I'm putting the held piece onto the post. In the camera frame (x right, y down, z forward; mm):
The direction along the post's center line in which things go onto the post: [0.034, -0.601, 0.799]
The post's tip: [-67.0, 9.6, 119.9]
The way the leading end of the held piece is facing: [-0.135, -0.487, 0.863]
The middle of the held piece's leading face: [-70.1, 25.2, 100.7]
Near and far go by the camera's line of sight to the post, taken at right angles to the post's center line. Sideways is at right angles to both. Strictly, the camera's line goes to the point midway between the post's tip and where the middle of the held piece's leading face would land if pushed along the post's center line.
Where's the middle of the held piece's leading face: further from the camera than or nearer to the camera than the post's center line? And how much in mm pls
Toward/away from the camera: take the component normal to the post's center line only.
2.2 mm further
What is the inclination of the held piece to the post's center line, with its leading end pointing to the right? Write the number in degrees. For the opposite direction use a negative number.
-2.3
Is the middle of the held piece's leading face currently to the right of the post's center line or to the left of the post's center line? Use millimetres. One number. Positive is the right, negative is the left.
-1.1
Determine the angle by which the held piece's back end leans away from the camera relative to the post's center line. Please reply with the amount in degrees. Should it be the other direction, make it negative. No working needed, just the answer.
-12.1
